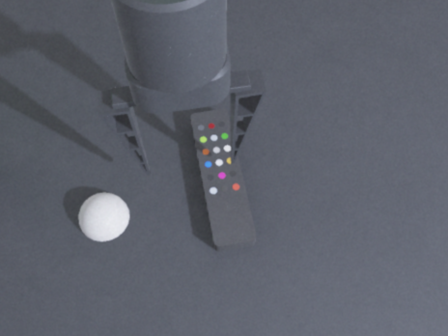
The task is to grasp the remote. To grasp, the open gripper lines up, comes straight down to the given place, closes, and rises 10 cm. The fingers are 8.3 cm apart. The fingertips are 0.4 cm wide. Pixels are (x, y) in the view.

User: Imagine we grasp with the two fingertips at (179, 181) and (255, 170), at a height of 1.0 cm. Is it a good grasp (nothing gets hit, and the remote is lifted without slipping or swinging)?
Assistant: Yes
